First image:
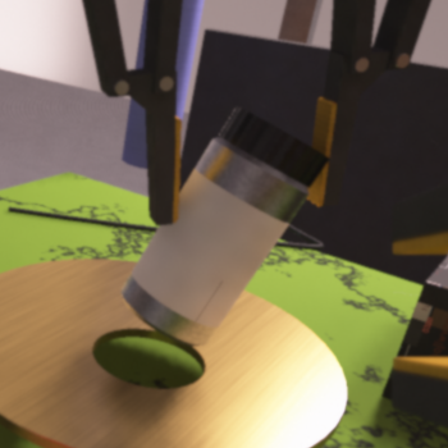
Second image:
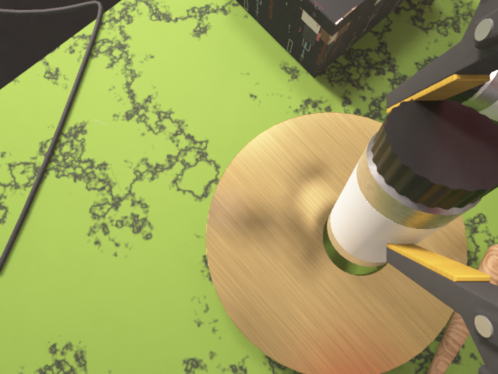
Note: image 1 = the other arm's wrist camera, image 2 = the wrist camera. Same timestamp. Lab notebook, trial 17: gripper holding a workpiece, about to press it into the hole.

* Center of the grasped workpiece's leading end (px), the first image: [161, 319]
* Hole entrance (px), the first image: [148, 356]
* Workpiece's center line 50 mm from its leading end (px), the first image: [230, 212]
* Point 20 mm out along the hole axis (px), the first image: [156, 313]
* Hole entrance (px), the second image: [358, 237]
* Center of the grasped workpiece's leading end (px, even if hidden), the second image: [361, 232]
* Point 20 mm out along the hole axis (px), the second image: [372, 240]
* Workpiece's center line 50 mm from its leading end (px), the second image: [399, 190]
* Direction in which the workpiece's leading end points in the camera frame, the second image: [0.02, 0.53, 0.85]
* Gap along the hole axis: 15.2 mm
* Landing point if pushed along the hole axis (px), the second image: [352, 231]
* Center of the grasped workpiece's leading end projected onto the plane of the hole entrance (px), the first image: [155, 351]
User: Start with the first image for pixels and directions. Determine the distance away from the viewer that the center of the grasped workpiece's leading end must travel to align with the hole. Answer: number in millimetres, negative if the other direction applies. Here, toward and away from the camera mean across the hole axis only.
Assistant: -5.4
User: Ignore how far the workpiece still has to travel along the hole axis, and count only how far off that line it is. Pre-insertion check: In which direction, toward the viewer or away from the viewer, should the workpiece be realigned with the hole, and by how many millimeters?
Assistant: Toward the viewer, 5.4 mm
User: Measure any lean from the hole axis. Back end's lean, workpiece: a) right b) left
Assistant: a
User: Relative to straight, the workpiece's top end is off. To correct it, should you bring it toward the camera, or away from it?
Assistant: toward
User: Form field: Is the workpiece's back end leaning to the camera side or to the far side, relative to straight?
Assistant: The back end leans 9.9° to the far side.
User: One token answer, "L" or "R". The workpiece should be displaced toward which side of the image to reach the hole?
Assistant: L
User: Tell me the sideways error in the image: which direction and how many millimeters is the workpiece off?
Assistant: Right, 2.4 mm
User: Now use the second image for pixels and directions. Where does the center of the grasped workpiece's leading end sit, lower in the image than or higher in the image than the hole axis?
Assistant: Higher
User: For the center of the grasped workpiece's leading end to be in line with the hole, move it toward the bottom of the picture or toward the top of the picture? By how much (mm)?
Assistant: Down, 3.6 mm
